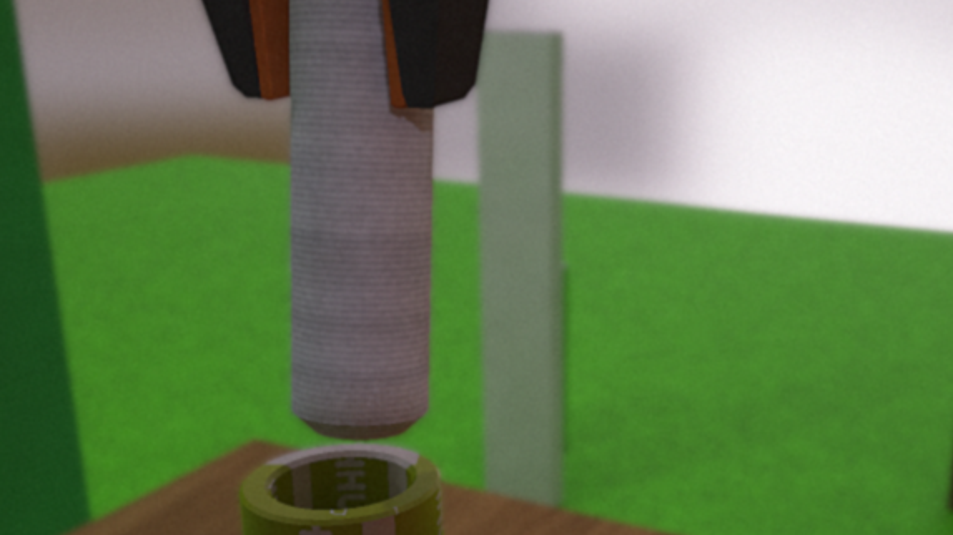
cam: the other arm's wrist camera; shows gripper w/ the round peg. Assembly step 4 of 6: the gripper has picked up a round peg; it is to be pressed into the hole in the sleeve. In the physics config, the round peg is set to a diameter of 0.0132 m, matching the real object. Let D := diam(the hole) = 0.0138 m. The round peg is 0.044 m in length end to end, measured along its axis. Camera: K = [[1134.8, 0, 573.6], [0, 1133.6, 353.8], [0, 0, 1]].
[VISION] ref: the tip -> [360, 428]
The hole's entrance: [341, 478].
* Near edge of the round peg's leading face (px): [362, 440]
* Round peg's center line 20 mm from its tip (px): [362, 223]
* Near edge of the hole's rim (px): [342, 507]
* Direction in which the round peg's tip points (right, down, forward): [-0.04, 0.98, 0.19]
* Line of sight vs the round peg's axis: 74.9°
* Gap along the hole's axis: 5.4 mm
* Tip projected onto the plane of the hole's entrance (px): [363, 478]
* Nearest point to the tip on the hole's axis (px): [338, 427]
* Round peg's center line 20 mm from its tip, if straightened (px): [348, 226]
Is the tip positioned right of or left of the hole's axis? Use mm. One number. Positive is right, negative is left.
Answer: +2.1
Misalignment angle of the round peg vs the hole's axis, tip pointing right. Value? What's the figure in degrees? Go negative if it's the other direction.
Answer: -3.7
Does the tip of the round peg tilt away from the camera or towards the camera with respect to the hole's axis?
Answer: Towards
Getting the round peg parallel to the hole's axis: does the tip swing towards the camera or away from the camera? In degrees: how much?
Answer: 5.4° away
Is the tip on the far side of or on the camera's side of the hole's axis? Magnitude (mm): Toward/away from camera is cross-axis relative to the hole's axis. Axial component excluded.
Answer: 0.5 mm to the camera's side
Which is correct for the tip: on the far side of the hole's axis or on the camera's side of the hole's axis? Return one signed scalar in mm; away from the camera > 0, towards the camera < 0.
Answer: -0.5
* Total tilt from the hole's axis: 6.6°
